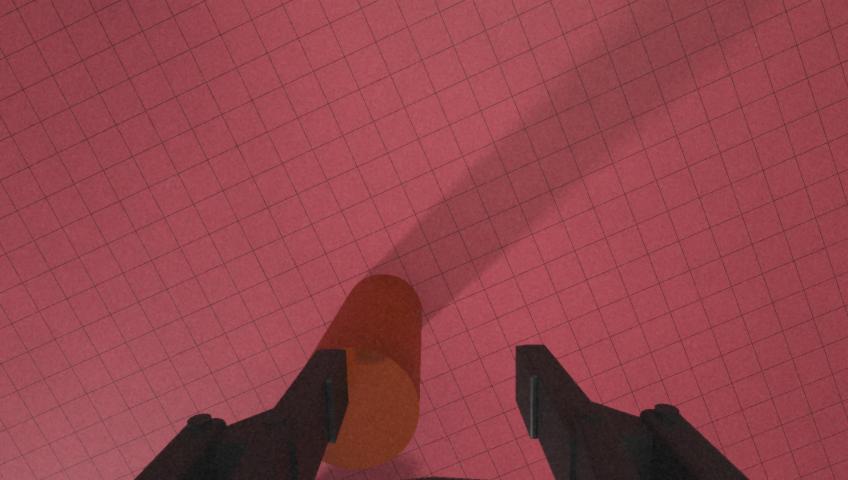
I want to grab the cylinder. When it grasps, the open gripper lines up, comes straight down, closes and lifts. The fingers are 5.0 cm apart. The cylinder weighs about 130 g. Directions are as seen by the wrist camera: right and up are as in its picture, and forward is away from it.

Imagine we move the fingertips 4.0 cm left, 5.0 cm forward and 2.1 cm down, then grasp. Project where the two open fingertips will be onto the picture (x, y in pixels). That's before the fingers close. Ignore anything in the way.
(268, 393) and (393, 390)

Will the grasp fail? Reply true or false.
true
